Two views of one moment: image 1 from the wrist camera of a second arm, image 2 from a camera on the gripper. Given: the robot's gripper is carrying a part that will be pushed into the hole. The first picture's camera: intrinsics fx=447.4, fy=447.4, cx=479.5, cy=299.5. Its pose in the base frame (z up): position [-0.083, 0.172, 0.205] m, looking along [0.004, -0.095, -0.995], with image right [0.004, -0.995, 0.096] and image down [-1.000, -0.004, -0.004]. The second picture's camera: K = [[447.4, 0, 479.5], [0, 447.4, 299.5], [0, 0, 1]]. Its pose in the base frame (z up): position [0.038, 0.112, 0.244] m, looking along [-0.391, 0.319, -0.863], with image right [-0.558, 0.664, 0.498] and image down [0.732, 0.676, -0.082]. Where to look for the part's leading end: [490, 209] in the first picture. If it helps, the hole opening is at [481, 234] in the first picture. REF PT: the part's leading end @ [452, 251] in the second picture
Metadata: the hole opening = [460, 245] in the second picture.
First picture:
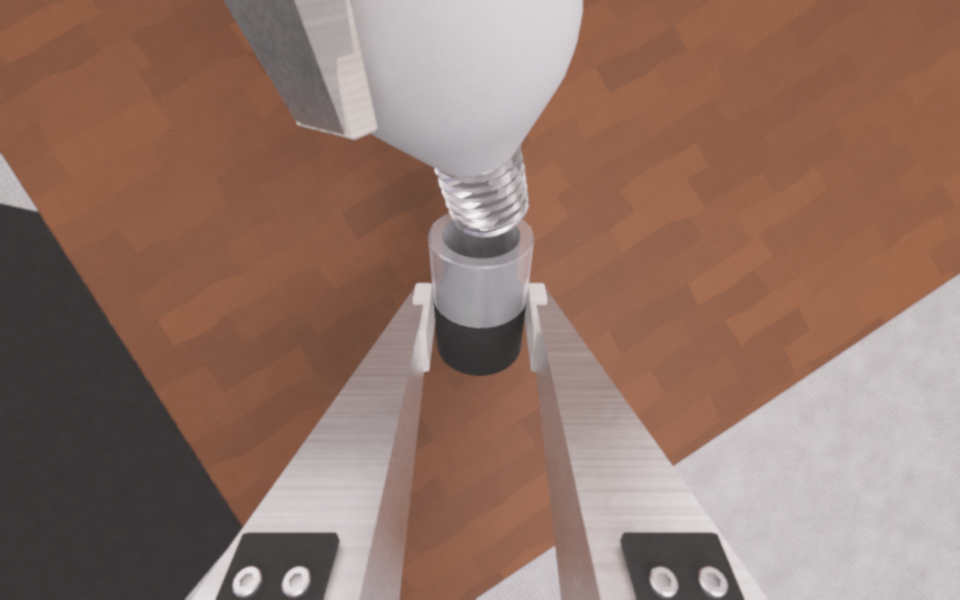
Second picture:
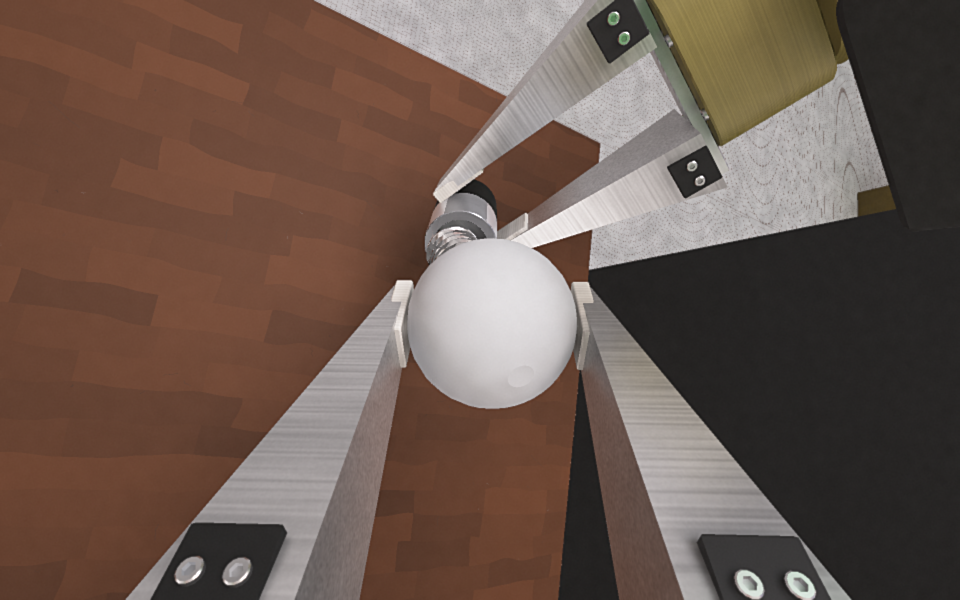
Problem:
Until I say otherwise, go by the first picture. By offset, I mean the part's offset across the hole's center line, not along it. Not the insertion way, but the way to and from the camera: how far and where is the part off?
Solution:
1.9 mm too far from the camera
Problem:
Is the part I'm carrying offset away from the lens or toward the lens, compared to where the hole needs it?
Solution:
It's offset away from the lens.
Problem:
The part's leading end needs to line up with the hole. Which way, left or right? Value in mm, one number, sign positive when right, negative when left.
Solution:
-2.7
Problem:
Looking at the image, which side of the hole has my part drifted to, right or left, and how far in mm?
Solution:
Right, 2.7 mm
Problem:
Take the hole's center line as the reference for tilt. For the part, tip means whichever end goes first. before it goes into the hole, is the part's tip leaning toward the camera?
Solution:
no
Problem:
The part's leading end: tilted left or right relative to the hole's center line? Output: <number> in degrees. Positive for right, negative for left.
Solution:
12
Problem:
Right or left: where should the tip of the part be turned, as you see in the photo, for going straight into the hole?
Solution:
left
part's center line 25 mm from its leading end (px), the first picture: [474, 146]
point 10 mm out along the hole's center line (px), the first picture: [481, 208]
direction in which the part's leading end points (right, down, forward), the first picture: [0.19, 0.54, 0.82]
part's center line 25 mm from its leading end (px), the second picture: [466, 276]
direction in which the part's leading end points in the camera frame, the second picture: [-0.28, -0.51, 0.81]
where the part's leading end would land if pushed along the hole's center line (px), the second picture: [454, 243]
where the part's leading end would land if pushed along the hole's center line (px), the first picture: [489, 231]
